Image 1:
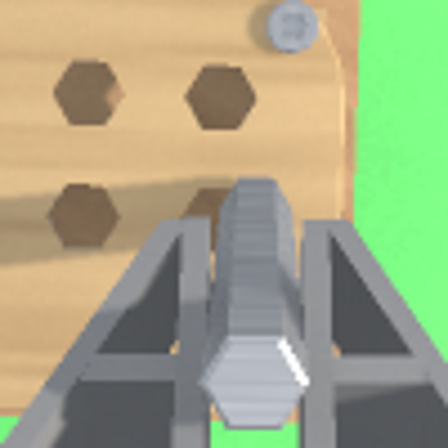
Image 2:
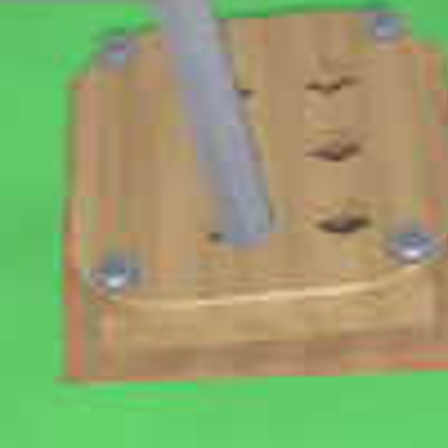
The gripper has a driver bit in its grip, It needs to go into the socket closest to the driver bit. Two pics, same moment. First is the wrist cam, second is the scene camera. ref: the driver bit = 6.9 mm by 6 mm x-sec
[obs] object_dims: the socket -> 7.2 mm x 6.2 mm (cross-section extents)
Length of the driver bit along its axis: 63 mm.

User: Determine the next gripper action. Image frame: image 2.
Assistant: Swing the driver bit's rear end 7 degrees to the right and 2 degrees toward the viewer, pivoting on its leading end. Shift the driver bit 1.3 mm to the left and 3.8 mm away from the viewer. Then slide it straight in.
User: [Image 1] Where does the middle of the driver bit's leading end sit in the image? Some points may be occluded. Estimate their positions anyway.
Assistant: [256, 207]
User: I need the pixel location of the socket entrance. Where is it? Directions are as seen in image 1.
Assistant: [216, 220]
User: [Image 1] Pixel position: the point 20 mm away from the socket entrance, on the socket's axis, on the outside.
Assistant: [220, 234]
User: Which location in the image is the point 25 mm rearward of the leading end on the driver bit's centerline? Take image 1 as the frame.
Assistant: [255, 260]
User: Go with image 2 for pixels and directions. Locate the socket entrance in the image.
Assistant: [236, 225]
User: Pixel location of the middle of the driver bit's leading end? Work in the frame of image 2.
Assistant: [249, 232]
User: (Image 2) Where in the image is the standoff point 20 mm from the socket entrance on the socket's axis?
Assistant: [217, 86]
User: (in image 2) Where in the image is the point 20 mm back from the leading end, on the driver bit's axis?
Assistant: [207, 90]
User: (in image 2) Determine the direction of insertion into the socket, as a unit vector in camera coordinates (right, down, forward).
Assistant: [0.09, 0.79, 0.61]
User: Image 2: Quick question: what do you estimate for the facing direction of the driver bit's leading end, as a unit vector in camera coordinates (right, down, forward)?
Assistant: [0.22, 0.79, 0.58]
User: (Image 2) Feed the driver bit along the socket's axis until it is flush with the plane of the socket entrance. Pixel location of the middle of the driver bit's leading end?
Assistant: [250, 246]
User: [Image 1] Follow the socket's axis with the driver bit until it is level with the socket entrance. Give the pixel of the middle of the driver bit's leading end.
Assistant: [255, 206]
